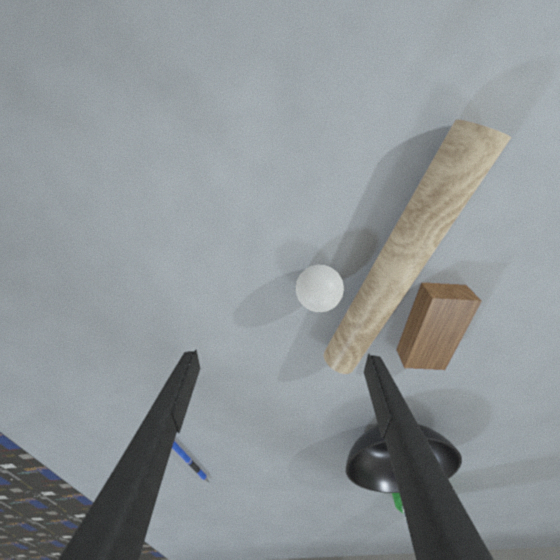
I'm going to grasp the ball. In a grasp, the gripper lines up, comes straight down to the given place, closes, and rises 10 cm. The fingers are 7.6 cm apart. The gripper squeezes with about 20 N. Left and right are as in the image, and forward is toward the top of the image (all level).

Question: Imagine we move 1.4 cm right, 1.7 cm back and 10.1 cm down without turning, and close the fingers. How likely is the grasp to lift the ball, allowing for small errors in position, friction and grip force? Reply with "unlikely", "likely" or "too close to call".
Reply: too close to call

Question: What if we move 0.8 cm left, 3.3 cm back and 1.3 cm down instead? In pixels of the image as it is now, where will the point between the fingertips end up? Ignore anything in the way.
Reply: (267, 383)

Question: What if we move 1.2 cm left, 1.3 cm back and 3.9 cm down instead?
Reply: (262, 325)
